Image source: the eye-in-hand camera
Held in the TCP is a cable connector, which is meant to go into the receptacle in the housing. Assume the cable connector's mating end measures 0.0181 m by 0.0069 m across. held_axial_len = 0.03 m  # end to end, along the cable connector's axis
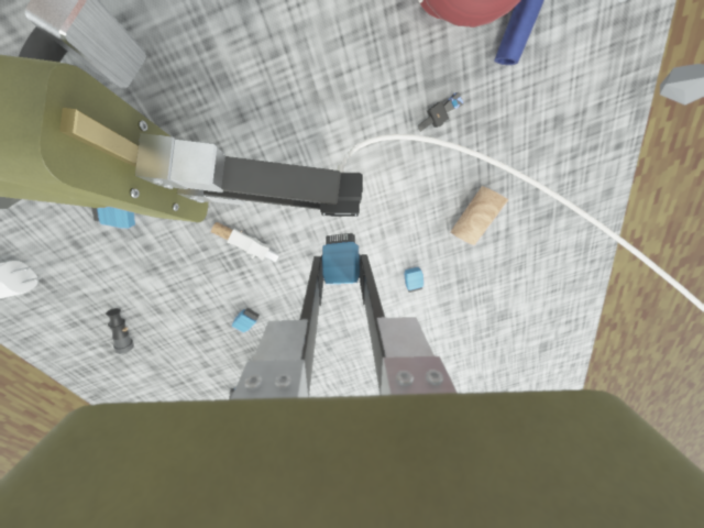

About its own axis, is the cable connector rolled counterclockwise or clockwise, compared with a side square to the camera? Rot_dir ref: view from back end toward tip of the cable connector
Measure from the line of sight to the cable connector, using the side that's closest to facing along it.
Counterclockwise

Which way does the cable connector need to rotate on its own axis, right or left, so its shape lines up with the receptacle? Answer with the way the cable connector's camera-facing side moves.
Right

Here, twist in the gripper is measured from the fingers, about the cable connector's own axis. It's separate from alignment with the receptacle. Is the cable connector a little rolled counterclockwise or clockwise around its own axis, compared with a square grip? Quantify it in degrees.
Counterclockwise, 21°

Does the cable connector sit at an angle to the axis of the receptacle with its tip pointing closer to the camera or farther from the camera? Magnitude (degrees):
Farther, 8°

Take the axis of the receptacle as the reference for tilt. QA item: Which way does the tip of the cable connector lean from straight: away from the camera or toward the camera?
The tip leans 8° away from the camera.

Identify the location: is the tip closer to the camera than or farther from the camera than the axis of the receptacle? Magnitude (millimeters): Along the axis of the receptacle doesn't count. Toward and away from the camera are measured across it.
Unclear from this view: somewhere between 0.0 mm and 15.0 mm farther. I'd look again from closer, or from another side.

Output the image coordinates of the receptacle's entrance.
[340, 214]

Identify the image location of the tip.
[340, 235]

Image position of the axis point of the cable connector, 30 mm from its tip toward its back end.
[341, 283]

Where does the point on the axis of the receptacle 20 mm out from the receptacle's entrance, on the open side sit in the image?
[339, 247]

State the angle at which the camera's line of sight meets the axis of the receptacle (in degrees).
79°

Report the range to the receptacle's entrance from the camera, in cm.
15.5 cm

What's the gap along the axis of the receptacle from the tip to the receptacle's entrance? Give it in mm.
11.9 mm

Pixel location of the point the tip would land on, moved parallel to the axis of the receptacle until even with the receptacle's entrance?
[340, 216]
